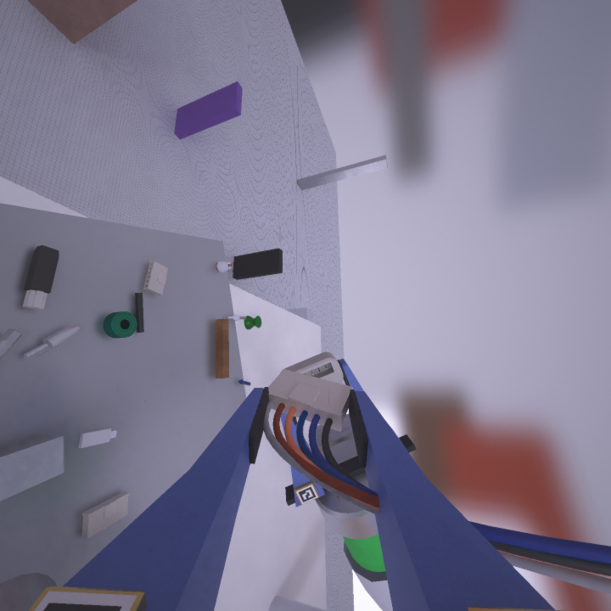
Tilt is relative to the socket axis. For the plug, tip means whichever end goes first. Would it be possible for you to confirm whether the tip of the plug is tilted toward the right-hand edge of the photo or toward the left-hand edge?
It is tilted toward the right-hand edge.
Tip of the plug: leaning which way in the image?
Right
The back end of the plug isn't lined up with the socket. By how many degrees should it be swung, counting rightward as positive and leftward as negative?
+33°
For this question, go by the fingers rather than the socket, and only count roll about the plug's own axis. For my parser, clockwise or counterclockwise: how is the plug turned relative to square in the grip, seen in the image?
counterclockwise
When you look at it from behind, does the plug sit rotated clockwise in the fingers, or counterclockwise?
counterclockwise
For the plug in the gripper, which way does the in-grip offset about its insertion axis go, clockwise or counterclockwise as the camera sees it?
counterclockwise
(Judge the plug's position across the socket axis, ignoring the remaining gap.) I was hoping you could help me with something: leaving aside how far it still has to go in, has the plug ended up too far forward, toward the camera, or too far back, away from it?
forward
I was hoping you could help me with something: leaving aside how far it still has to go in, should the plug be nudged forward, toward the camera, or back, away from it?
back
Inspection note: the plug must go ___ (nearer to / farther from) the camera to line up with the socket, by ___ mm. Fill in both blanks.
Farther from, 26.3 mm
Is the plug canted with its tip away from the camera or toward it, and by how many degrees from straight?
Tip toward the camera, 4°
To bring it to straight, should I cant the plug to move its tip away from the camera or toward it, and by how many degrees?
Tip away from the camera, 4°
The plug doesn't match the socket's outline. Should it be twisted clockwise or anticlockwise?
anticlockwise
